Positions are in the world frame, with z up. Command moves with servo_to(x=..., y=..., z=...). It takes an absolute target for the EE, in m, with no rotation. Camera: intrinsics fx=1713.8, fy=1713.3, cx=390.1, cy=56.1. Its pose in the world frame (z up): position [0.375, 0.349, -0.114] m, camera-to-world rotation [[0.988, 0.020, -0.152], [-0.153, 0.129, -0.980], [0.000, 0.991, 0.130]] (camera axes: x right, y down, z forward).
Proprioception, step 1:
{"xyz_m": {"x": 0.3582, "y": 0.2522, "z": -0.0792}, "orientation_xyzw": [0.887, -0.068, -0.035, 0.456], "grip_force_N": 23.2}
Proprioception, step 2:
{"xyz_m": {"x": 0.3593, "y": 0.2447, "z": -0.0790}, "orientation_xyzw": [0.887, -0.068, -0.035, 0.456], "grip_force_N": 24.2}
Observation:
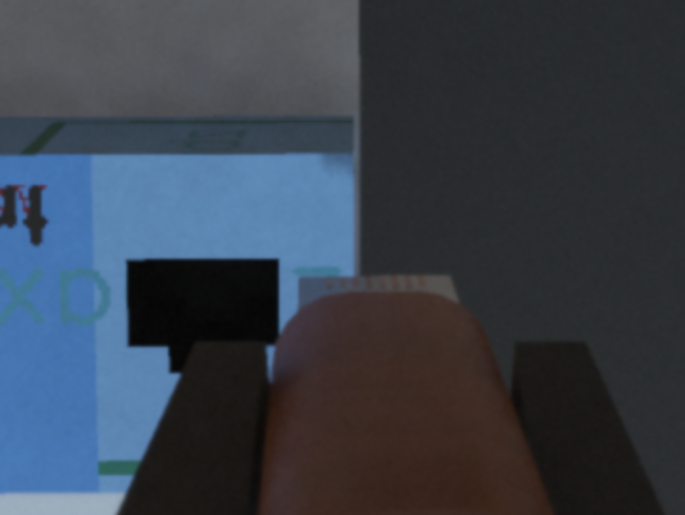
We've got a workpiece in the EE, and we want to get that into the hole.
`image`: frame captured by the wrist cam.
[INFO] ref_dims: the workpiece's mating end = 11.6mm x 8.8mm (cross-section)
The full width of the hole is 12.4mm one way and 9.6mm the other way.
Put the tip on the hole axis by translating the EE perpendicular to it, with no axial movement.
servo_to(x=0.3456, y=0.2471, z=-0.0781)
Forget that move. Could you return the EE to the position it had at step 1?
servo_to(x=0.3582, y=0.2522, z=-0.0792)
